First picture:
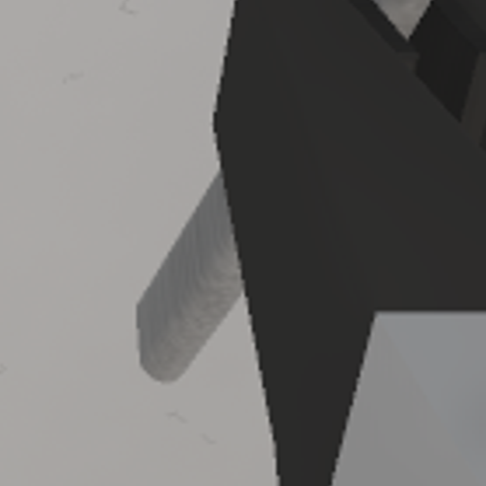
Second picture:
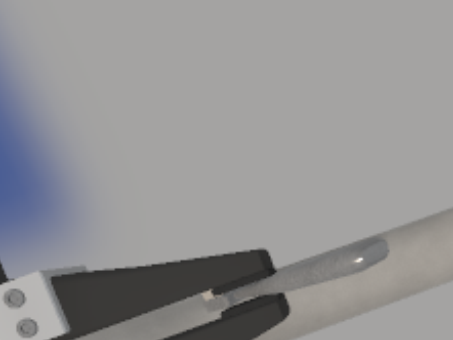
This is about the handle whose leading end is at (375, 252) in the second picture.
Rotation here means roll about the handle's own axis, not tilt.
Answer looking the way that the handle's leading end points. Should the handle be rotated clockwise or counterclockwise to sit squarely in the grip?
counterclockwise
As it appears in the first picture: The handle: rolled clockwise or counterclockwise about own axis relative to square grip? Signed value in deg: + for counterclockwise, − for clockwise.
-7
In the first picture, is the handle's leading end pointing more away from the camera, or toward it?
away
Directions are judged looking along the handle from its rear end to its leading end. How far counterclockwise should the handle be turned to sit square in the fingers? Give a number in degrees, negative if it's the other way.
7
